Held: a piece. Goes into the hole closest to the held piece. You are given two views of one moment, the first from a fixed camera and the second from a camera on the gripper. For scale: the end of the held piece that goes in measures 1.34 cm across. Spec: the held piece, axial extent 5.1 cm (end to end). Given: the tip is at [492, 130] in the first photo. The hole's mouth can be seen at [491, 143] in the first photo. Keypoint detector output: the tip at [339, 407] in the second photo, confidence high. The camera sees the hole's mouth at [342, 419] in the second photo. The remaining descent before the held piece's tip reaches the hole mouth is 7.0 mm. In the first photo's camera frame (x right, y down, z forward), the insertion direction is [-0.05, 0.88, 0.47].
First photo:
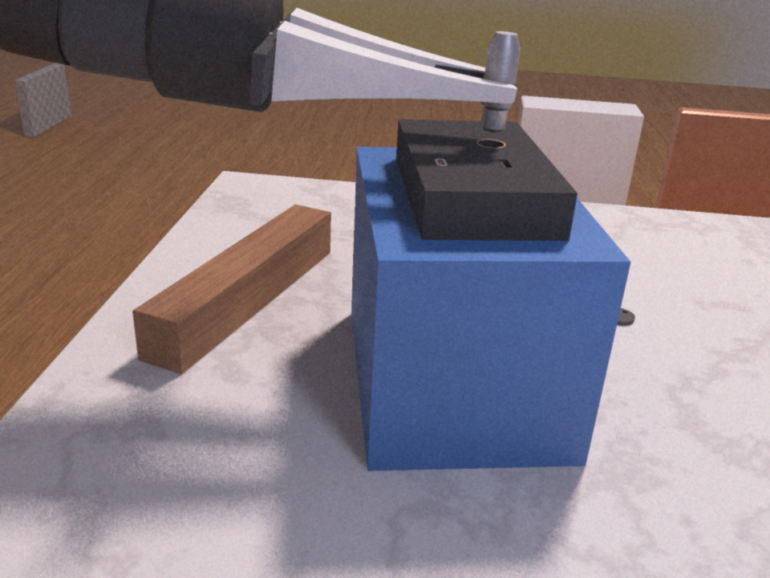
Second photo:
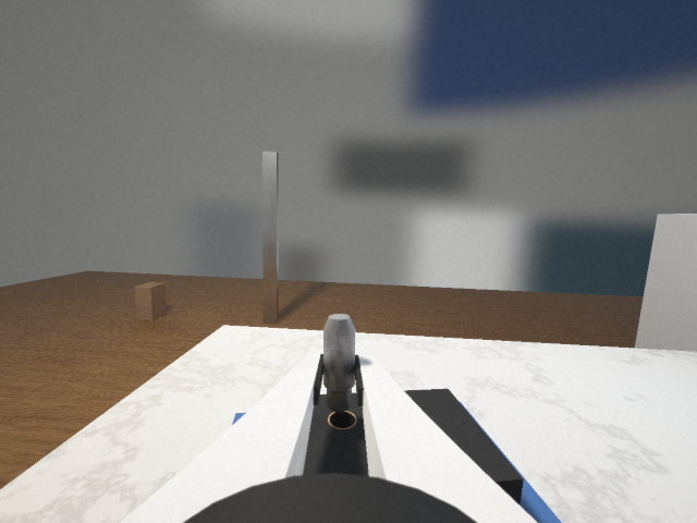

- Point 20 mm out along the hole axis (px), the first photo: [495, 107]
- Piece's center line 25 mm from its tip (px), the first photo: [499, 83]
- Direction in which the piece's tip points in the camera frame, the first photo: [-0.08, 0.89, 0.44]
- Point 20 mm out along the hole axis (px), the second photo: [343, 385]
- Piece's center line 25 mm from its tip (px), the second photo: [339, 363]
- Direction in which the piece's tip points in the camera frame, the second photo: [0.00, 0.99, 0.11]
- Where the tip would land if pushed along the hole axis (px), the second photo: [338, 419]
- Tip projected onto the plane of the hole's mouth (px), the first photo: [490, 142]
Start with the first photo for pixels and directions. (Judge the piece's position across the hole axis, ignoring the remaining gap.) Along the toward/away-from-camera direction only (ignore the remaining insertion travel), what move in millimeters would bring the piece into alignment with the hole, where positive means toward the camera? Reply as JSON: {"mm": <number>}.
{"mm": 1.8}
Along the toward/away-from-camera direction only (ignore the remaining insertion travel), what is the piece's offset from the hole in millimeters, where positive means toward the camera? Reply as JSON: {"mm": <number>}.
{"mm": -1.8}
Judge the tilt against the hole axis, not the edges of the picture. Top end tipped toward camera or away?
away
